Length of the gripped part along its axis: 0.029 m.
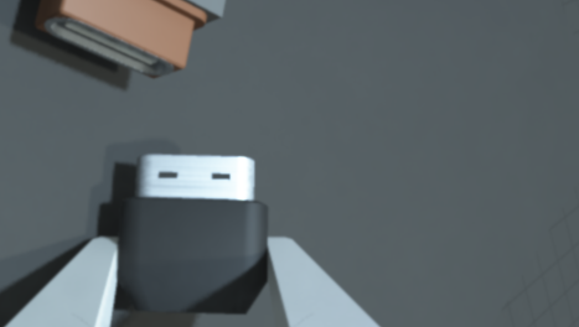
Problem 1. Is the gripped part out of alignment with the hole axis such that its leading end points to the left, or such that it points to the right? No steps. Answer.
left
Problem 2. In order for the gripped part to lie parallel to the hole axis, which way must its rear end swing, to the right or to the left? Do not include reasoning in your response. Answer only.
left
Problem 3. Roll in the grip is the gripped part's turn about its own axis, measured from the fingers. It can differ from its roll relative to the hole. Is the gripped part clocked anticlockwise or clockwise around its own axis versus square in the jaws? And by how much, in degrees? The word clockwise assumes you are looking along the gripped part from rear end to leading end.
anticlockwise, 1 degree
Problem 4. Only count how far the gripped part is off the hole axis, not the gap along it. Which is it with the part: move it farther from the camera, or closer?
Move it closer to the camera, 13 mm.
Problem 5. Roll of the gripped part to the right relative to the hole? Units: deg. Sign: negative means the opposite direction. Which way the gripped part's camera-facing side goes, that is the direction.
-38
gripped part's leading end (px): (195, 159)
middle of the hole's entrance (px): (111, 48)
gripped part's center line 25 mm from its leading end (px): (191, 291)
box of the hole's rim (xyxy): [51, 21, 166, 72]
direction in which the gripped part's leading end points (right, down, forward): [0.03, -0.98, 0.21]
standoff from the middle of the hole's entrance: 0.013 m
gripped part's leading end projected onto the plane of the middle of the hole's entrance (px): (207, 95)
